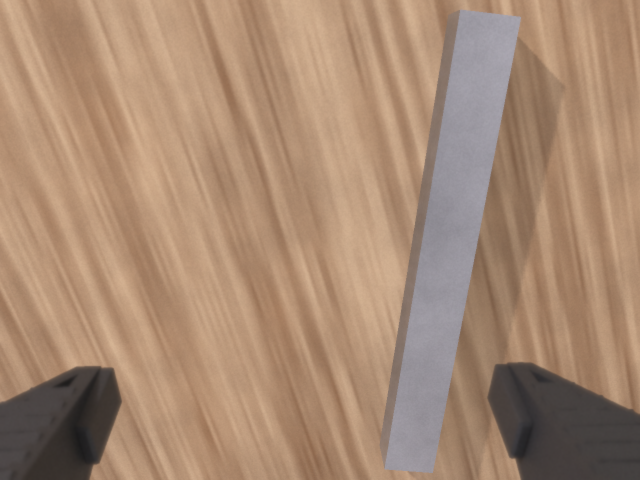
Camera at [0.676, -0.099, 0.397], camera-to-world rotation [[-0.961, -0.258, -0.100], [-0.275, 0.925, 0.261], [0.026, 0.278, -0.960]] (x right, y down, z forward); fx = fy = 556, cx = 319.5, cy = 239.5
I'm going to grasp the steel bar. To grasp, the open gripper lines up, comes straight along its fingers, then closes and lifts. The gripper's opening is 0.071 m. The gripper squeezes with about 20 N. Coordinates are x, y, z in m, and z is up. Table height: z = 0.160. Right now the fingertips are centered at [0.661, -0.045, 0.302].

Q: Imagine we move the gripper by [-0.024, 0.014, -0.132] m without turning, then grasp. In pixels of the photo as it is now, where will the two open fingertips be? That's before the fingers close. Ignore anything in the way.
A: [268, 264] and [433, 263]

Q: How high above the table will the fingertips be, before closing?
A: 0.011 m

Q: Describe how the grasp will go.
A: A finger hits the steel bar on the way in.

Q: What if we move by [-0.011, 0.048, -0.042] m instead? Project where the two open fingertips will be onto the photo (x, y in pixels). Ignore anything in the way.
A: [173, 457] and [419, 454]

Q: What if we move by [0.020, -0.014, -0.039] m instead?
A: [98, 232] and [385, 231]
